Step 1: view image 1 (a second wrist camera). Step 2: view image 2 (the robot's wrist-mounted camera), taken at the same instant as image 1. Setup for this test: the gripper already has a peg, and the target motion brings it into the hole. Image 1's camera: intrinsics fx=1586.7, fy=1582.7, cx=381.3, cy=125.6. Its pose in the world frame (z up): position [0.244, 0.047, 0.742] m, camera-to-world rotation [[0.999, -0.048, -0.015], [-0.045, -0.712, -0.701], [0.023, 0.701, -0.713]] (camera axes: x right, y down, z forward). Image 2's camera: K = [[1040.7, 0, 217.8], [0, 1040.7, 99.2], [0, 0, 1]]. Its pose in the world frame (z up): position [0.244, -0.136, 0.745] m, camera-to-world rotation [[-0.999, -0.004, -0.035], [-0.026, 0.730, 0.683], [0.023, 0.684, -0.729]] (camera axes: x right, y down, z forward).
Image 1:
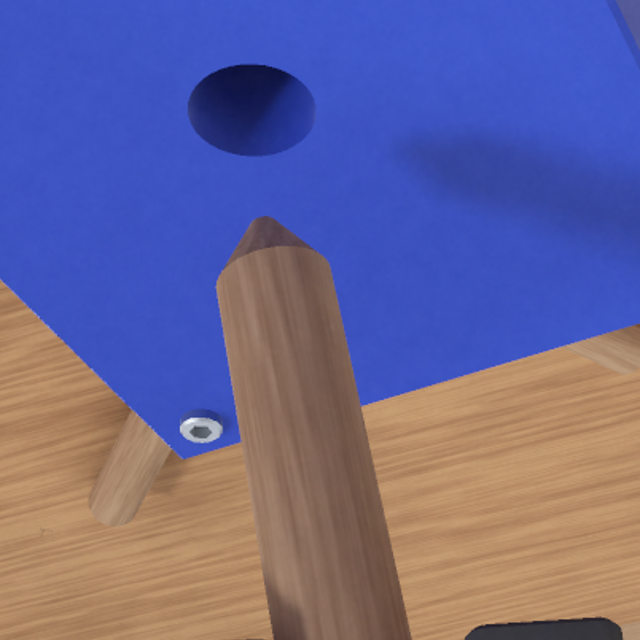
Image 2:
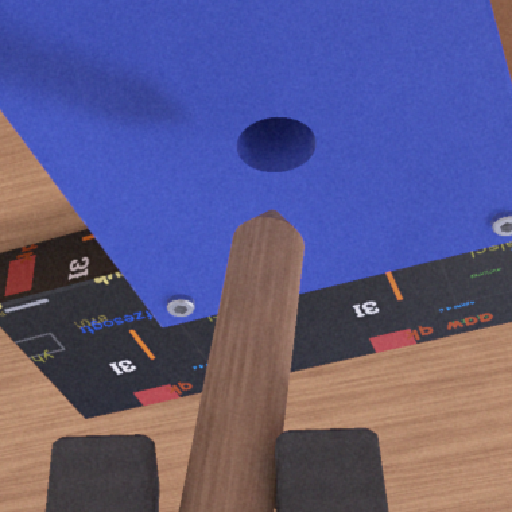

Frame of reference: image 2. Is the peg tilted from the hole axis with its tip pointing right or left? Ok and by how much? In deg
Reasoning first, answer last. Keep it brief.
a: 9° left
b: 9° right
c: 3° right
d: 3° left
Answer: Tip at [272, 215]
30 mm back along its center line: [240, 421]
If it were straight, that would be at [291, 447]
The difference has a component of 47.3 px left
At about 10.21 px/mm, that's 47.3 / 10.21 = 4.6 mm
Its back end leans asin(4.6 / 30) = 9° that way, so its tip points right
Answer: b
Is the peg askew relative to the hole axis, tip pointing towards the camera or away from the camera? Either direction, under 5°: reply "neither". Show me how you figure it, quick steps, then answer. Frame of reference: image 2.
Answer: If it were straight, the peg would be seen about 50° from end-on
It's seen about 42° from end-on
Its back end leans 50 - 42 = 8° towards the camera, so its tip points away from the camera
Answer: away
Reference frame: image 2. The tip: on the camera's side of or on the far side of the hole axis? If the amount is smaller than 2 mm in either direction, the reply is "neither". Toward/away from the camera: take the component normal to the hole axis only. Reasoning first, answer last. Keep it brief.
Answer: Image 2: tip at [272, 215], hole at [276, 145]
Image 1: tip at [263, 223], hole at [252, 111]
Let g be the gap along the axis, d the offset away from image 2's camera, and s the offset to the right in image 2
s ≈ -1.2 mm
In image 2 it looks 8.3 mm out along the axis: 0.72 g + 0.7 d = 8.3
In image 1 it looks 8.3 mm out along the axis: 0.7 g - 0.69 d + 0.18 s = 8.3
Solving: g = 11.8 mm, d = -0.3 mm
Answer: neither
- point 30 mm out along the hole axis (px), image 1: [236, 425]
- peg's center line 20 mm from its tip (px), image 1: [309, 464]
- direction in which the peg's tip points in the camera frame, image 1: [-0.20, -0.77, 0.61]
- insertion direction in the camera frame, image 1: [-0.02, -0.70, 0.71]
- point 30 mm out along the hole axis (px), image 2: [294, 345]
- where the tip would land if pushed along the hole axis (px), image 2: [267, 144]
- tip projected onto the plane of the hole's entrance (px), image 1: [267, 112]
